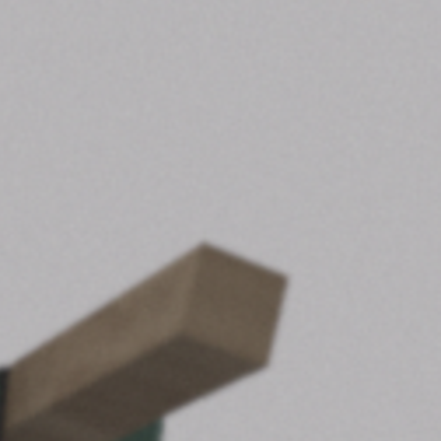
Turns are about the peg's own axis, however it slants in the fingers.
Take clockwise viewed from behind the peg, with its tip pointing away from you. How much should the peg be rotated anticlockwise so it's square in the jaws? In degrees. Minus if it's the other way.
-11.0
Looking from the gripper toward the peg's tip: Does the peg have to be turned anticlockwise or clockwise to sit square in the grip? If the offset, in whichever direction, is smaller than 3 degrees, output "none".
clockwise
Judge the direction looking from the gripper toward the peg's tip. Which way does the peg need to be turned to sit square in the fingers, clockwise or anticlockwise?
clockwise
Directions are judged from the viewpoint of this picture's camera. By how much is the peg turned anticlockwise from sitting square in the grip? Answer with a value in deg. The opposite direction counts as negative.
-11.0
